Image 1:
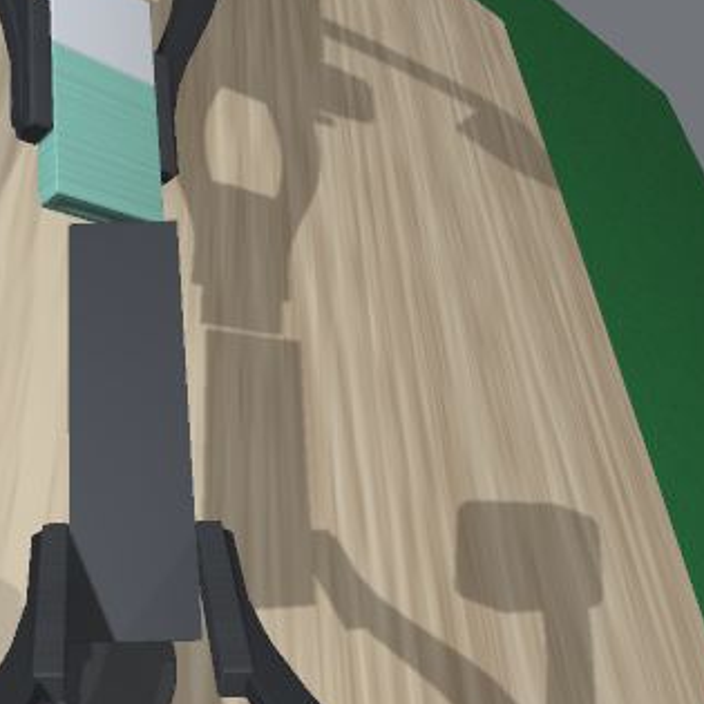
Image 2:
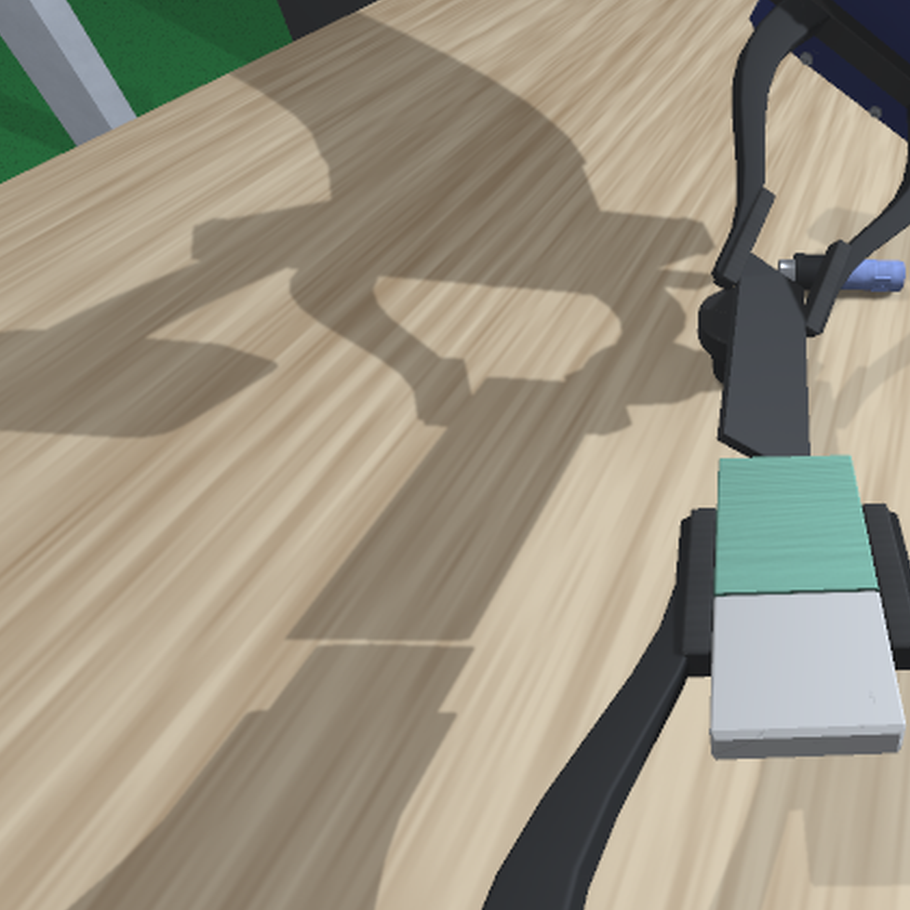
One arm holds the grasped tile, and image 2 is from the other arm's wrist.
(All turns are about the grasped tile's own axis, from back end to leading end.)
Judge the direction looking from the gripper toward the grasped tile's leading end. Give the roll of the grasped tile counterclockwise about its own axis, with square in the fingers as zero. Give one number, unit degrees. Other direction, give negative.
+2
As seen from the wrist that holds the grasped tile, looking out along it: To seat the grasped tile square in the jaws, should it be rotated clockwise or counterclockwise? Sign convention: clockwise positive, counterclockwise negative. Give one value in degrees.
+2
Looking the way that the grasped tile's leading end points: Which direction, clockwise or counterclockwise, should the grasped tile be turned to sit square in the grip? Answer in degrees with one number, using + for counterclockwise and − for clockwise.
-2
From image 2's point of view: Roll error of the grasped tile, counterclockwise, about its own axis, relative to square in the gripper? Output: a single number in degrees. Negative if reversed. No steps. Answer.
-2
